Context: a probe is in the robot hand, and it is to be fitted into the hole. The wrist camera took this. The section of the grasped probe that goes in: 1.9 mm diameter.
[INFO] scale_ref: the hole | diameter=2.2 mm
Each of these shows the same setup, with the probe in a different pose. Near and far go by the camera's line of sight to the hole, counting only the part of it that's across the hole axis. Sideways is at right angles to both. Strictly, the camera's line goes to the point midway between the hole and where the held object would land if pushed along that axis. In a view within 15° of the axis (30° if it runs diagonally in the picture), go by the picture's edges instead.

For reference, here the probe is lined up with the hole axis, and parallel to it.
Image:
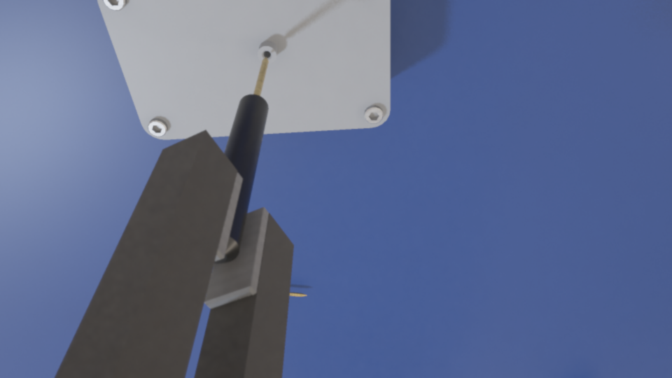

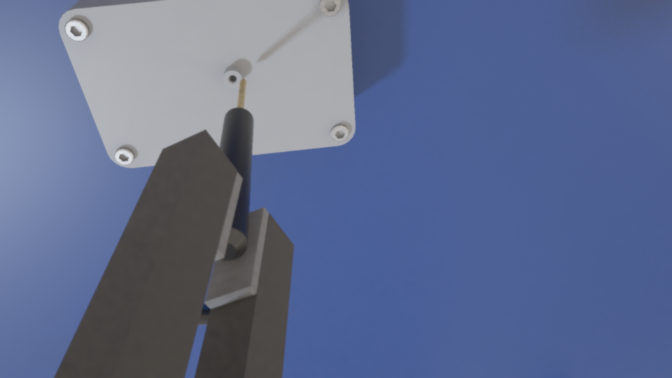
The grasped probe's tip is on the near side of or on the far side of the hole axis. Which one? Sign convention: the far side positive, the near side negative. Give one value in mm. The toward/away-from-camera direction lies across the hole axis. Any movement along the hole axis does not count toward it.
-1.5
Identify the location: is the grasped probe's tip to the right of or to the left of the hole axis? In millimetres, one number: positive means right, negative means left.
3.1
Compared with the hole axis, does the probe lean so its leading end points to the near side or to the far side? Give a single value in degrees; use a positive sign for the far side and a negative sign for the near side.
3
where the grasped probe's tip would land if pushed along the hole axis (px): [243, 76]
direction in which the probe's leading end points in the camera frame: [-0.11, -0.54, 0.83]

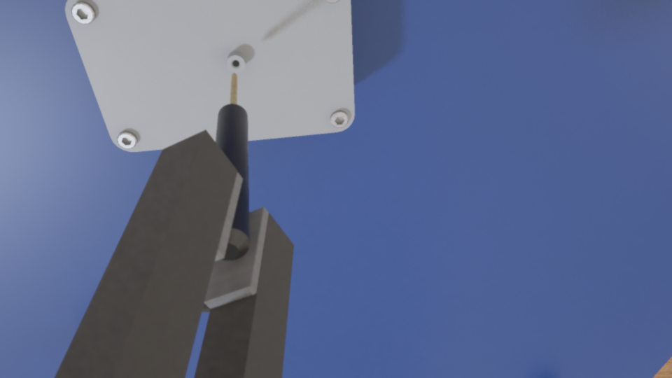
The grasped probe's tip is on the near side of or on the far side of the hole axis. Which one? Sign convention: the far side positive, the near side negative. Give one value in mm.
0.0
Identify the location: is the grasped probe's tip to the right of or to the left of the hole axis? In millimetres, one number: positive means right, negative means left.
0.0
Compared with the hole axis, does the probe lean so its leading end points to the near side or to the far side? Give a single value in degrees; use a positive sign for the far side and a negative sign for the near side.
2
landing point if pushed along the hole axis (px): [235, 64]
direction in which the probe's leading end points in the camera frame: [-0.15, -0.56, 0.81]

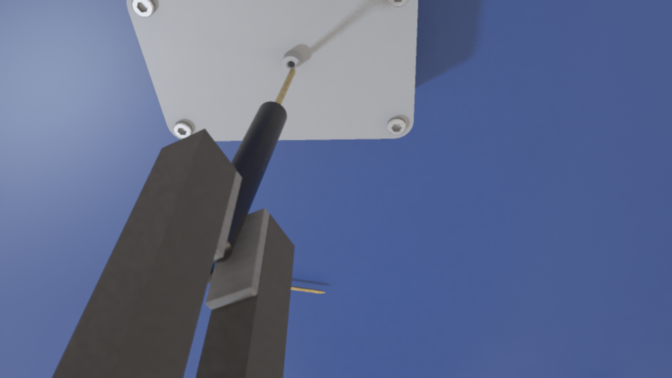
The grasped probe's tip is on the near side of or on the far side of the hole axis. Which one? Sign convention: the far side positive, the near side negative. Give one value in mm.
0.5
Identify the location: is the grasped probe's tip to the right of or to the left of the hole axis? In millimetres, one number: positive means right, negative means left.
1.2
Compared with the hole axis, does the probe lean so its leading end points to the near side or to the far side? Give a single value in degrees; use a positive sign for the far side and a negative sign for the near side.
3
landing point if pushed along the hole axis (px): [294, 67]
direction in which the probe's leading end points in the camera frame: [0.12, -0.59, 0.80]

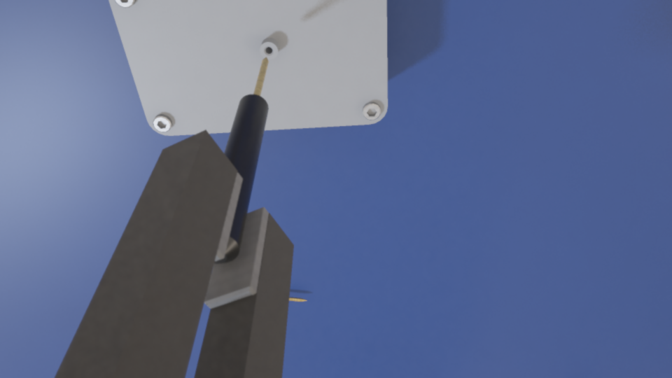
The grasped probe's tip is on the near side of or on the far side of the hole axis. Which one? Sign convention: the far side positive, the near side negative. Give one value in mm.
-1.3
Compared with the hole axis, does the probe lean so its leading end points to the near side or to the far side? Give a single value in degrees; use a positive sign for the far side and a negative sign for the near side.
-3
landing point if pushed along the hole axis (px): [269, 47]
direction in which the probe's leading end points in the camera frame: [0.00, -0.62, 0.78]

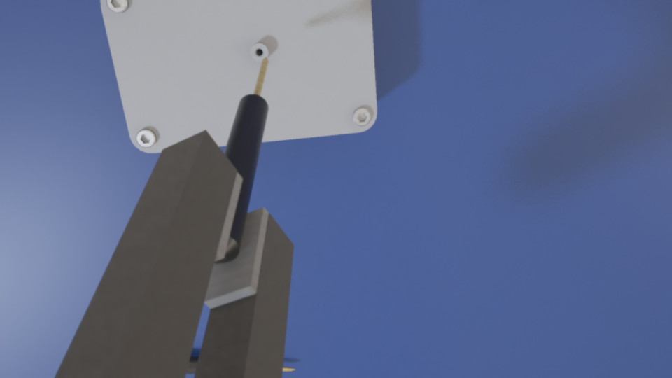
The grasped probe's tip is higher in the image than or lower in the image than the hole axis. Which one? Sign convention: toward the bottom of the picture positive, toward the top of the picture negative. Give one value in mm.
0.6
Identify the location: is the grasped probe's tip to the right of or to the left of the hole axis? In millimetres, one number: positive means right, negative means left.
2.7
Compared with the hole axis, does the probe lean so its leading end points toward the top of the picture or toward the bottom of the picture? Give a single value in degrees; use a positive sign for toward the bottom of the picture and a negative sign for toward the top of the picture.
-20
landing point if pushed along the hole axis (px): [268, 54]
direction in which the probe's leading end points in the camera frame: [0.00, -0.62, 0.78]

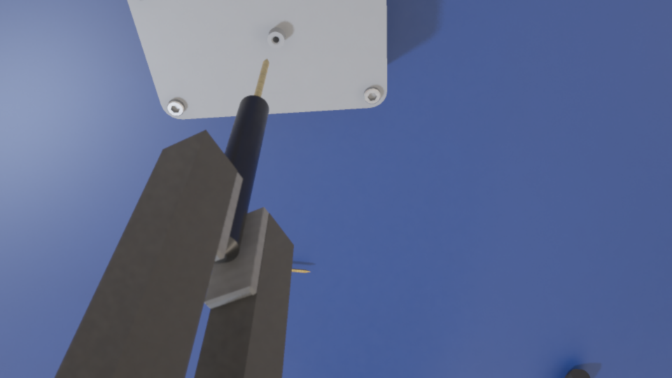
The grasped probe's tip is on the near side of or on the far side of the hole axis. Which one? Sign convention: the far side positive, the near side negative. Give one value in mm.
-2.5
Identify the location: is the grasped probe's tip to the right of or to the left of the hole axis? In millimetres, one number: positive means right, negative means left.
-1.3
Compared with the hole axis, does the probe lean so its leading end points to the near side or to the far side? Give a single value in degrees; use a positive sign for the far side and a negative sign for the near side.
0
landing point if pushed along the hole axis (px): [273, 32]
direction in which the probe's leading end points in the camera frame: [0.00, -0.62, 0.79]
